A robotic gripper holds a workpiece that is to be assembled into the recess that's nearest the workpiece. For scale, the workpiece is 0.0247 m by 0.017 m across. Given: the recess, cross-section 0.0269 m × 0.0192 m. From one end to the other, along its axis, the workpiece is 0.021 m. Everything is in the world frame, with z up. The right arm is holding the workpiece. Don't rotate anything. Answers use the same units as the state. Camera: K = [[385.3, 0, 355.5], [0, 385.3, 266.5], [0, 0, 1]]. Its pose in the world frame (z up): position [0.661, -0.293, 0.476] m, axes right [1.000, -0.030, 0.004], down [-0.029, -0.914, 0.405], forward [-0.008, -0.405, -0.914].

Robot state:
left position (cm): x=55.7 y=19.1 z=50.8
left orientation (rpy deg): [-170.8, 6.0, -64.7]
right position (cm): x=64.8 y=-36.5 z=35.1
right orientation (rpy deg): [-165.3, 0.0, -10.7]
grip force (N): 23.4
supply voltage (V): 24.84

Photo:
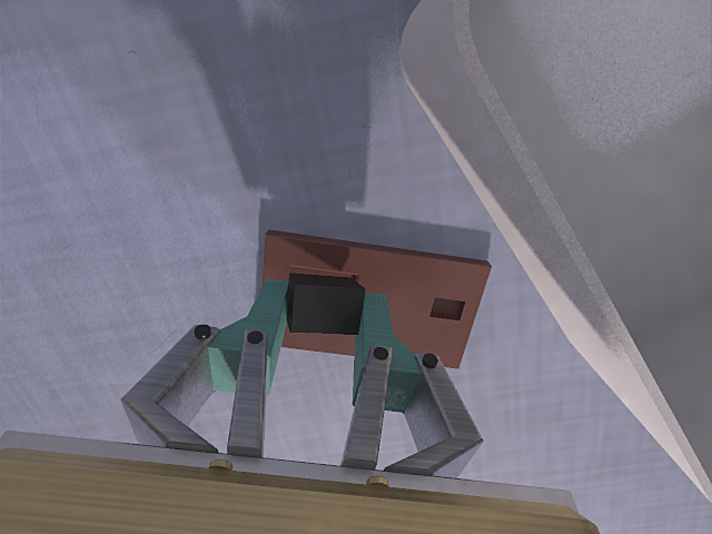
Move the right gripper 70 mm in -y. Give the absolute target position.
x=64.8 y=-43.5 z=35.1

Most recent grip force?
23.4 N

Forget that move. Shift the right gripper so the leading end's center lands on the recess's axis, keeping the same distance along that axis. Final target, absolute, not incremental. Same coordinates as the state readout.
x=64.8 y=-36.8 z=35.1
